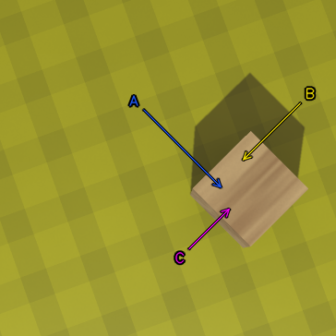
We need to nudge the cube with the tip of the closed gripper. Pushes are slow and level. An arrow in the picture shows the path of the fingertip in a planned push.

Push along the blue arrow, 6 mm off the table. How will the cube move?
It slides, and turns counterclockwise by about 25° (seen from above).
